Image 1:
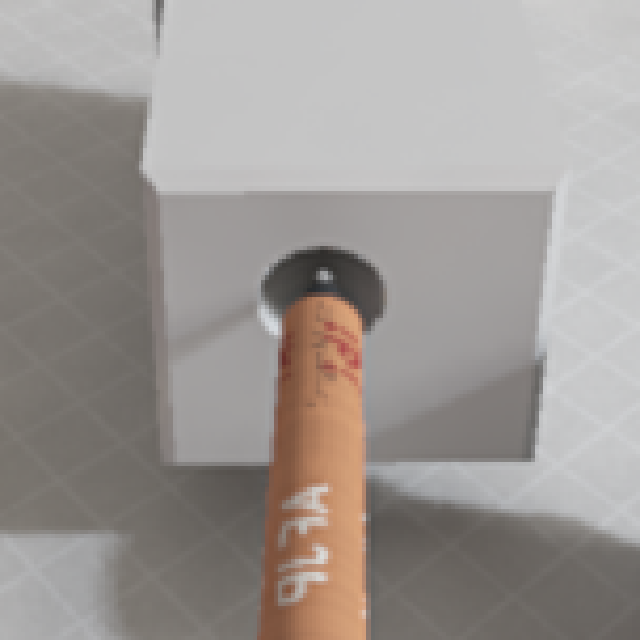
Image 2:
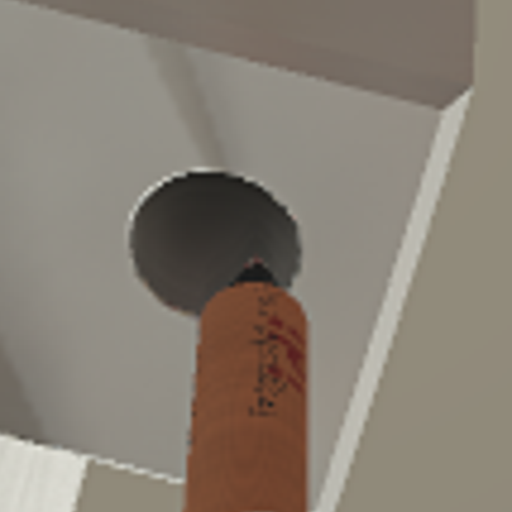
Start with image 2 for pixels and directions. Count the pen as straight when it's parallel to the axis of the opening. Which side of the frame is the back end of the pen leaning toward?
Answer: Right

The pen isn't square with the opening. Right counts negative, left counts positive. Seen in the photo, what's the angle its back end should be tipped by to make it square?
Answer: 5°

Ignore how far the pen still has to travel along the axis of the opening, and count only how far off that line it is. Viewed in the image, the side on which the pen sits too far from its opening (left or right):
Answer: Right

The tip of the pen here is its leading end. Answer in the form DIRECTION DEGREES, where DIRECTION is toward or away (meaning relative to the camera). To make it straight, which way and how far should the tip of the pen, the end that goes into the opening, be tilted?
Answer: toward 3

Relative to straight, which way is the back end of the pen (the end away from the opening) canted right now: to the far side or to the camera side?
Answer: Camera side
